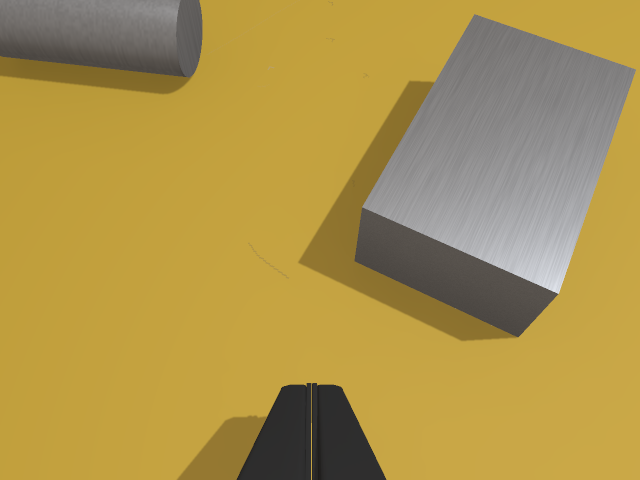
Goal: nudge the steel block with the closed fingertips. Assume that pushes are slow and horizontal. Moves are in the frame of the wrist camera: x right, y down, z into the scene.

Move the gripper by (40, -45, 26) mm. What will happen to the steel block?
It slides along with almost no turn.

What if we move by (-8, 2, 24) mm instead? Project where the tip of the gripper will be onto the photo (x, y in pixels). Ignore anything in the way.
(285, 380)

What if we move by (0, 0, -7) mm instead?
(311, 402)

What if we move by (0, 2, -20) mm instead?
(310, 428)

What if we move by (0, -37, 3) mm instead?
(311, 244)

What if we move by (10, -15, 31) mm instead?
(347, 315)
